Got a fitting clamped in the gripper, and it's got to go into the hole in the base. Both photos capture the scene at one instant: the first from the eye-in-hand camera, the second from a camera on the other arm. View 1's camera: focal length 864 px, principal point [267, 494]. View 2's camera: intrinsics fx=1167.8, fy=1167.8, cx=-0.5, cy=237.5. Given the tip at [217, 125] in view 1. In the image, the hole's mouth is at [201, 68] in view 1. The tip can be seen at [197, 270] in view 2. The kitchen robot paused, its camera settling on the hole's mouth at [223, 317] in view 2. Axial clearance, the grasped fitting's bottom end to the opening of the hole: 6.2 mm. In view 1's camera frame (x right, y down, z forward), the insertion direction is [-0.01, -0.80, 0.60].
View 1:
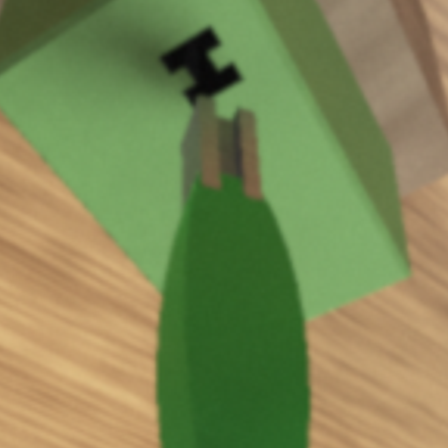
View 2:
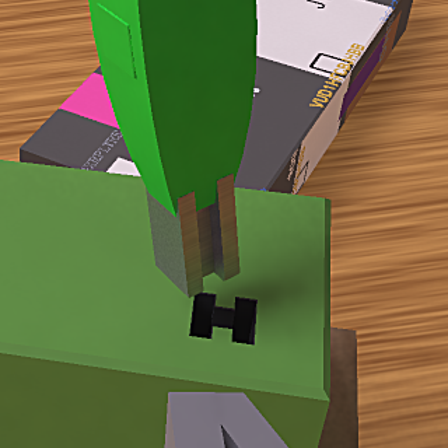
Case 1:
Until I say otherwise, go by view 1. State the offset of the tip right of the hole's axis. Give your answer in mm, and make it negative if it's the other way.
+2
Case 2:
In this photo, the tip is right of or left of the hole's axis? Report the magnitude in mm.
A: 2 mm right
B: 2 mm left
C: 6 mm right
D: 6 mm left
A
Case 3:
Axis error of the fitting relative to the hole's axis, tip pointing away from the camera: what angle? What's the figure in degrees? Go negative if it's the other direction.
-9
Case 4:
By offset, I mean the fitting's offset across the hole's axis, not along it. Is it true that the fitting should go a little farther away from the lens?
No
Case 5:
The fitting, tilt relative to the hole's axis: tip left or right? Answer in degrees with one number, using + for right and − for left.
-4
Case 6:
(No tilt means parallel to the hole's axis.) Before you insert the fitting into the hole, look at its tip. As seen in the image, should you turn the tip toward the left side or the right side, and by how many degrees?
The right side, 4 degrees
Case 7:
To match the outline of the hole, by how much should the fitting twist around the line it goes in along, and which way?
Clockwise, 38°.
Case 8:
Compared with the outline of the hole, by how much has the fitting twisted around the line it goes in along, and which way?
Anticlockwise, 38°.
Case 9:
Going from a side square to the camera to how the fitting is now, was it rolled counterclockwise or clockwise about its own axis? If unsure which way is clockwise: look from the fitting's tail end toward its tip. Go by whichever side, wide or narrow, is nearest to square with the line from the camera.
Clockwise
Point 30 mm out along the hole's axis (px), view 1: [187, 247]
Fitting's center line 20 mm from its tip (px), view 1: [225, 274]
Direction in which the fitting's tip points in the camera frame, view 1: [-0.06, -0.89, 0.45]
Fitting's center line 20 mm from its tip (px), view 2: [181, 104]
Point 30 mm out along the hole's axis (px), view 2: [262, 78]
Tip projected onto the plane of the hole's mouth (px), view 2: [191, 313]
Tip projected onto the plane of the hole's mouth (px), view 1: [219, 94]
